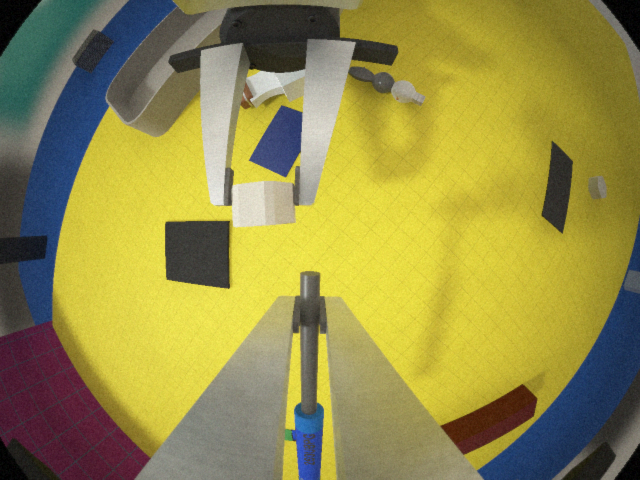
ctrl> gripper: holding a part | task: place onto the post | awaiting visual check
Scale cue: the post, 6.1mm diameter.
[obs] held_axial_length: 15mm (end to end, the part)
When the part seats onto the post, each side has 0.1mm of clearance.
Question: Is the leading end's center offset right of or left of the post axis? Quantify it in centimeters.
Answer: left, 1.61 cm

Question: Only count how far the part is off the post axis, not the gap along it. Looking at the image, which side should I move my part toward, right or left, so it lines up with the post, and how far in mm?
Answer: Right, 16.1 mm

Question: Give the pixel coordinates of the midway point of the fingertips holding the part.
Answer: (261,205)

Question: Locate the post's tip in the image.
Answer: (310,273)

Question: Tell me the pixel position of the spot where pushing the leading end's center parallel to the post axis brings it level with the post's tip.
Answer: (263,257)

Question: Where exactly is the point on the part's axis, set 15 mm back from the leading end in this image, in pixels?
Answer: (261,187)

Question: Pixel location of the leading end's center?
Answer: (263,224)

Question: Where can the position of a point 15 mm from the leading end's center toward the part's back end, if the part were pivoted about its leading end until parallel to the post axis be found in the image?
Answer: (264,187)

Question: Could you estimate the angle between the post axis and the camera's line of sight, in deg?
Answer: 76 deg

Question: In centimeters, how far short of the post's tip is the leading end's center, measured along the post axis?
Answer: 1.34 cm

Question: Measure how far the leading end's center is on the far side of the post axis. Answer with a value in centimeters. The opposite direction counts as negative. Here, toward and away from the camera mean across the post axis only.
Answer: 2.53

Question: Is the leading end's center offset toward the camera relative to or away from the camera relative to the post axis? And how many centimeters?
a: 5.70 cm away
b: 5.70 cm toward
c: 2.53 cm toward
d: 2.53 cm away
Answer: d

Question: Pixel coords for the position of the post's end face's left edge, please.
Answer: (300,273)
